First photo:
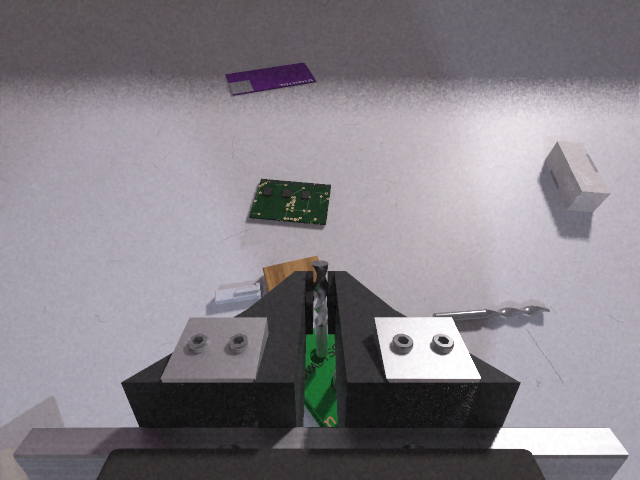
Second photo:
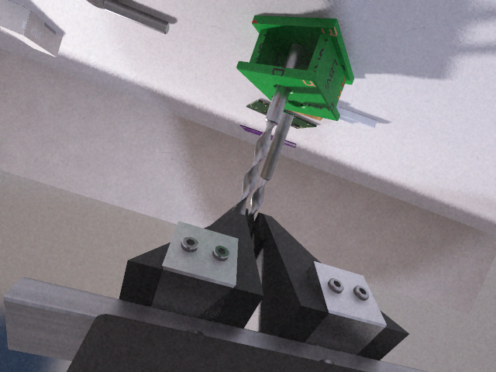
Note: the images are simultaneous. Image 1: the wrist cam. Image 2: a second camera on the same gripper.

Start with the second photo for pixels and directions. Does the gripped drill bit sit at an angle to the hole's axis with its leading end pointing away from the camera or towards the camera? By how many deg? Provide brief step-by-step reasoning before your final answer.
If it were straight, the gripped drill bit would be seen about 78° from end-on
It's seen about 83° from end-on
Its back end leans 83 - 78 = 5° away from the camera, so its leading end points towards the camera
=> towards, 5°
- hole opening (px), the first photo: x=317, y=356
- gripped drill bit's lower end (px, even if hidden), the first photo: x=321, y=352
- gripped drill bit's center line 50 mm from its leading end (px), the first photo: x=320, y=291
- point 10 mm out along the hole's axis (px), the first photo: x=317, y=348
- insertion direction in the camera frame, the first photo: [-0.01, 0.61, 0.79]
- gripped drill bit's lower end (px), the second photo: x=288, y=113
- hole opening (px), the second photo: x=296, y=104
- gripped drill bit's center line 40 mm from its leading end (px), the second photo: x=256, y=200
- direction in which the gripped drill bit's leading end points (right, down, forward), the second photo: [0.33, -0.93, -0.16]
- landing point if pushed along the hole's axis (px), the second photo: x=292, y=102
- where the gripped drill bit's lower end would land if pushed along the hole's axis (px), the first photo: x=321, y=355
